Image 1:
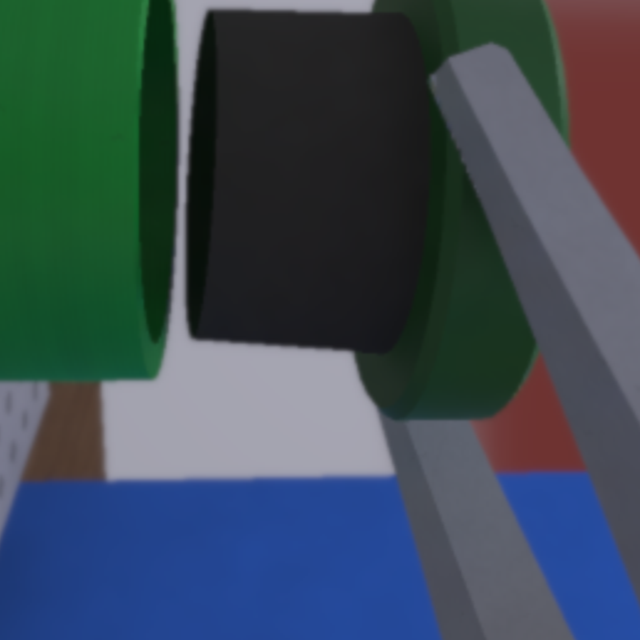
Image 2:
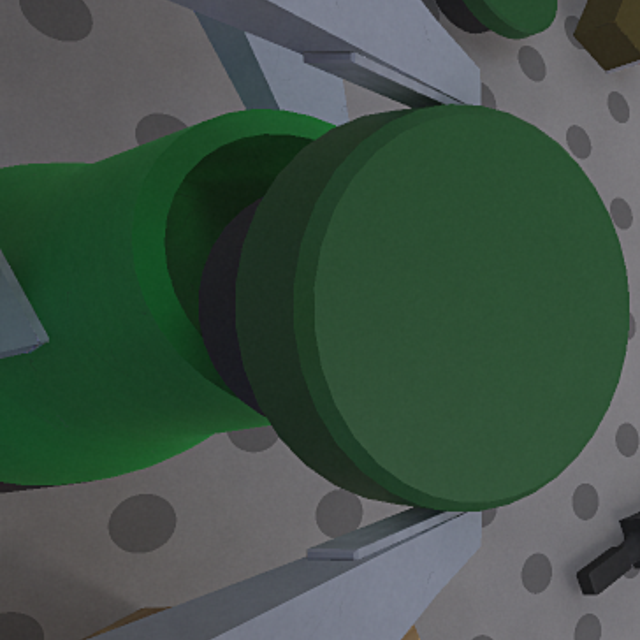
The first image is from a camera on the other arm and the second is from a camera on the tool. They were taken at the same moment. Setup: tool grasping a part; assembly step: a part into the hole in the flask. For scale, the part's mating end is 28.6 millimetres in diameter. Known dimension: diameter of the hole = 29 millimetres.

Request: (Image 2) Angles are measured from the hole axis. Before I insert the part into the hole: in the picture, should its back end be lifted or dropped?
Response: Lifted

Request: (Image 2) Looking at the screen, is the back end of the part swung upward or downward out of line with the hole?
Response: downward

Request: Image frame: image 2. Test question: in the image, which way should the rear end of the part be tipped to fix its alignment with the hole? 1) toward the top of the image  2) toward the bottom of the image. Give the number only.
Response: 1

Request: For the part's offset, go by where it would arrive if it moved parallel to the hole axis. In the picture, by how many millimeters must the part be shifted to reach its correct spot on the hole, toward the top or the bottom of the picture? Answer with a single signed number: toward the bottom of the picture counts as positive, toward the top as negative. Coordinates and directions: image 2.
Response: -5.3 mm

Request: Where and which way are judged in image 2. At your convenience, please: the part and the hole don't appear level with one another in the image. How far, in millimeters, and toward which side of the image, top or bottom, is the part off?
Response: Toward the bottom, 5.3 mm

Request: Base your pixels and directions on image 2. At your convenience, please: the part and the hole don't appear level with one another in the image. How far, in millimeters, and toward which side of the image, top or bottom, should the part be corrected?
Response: Toward the top, 5.3 mm
